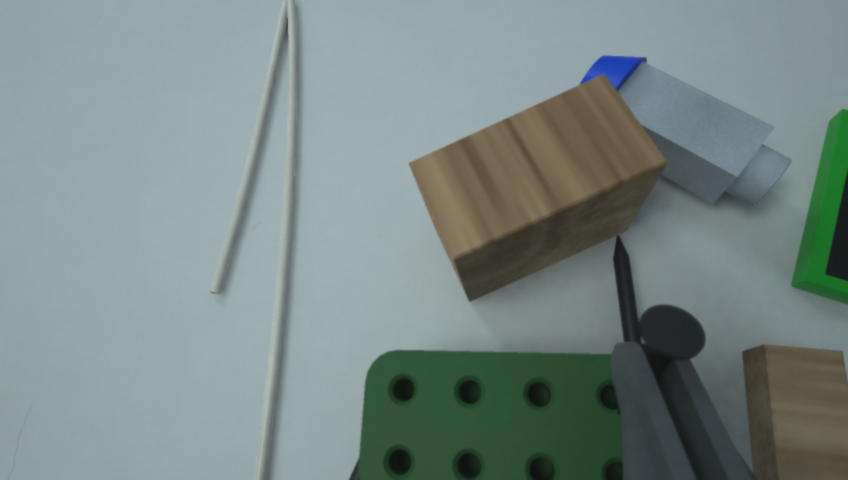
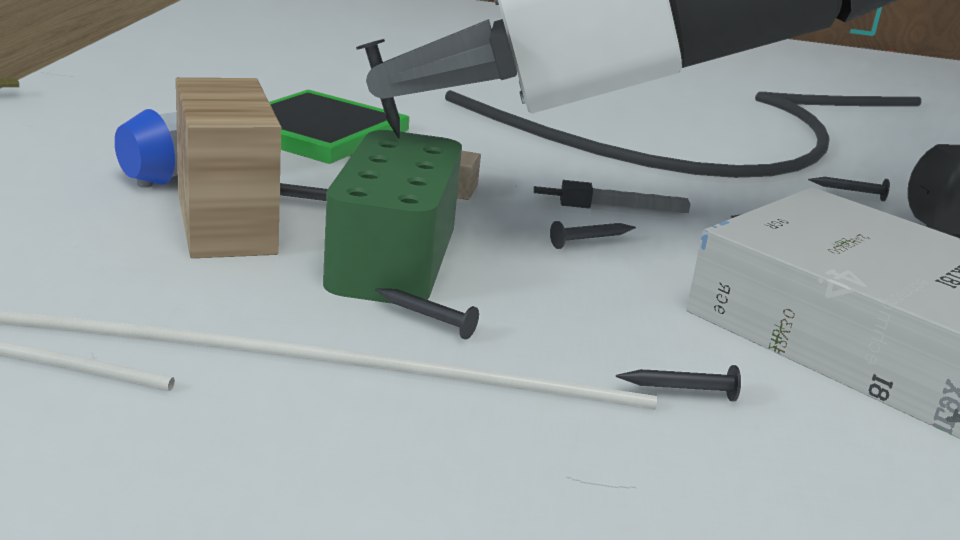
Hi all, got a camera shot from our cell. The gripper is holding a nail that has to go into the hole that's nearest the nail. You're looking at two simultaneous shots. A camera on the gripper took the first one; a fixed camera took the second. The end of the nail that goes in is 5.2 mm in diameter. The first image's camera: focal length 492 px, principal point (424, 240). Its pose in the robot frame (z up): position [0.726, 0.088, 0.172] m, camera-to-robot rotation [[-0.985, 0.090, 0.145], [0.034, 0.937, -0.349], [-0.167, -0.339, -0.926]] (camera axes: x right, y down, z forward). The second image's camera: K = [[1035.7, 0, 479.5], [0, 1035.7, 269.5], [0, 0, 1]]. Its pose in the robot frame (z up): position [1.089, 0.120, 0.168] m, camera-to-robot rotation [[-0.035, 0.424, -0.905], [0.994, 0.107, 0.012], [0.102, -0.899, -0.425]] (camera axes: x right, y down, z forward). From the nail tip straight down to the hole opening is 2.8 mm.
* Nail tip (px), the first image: (619, 413)
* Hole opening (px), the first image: (613, 396)
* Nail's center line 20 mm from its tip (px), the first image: (643, 375)
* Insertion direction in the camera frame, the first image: [0.17, 0.34, 0.93]
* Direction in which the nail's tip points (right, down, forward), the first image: [0.04, 0.67, 0.74]
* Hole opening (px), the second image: (388, 144)
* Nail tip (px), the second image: (399, 138)
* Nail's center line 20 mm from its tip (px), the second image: (384, 89)
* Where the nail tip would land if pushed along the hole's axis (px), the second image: (398, 145)
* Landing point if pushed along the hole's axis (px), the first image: (617, 413)
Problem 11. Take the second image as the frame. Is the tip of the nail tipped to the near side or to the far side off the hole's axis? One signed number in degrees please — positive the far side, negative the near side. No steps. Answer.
-10
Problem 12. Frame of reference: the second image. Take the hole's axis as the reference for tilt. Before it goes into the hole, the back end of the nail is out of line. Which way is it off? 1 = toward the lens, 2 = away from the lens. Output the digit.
2
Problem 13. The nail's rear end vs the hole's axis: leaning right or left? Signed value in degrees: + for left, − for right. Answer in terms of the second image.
21
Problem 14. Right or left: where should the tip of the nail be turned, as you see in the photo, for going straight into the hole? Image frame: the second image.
left
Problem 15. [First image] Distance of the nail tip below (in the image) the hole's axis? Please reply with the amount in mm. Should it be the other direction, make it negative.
4.0
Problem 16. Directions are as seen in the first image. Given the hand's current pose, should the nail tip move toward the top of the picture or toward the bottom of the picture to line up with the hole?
Up
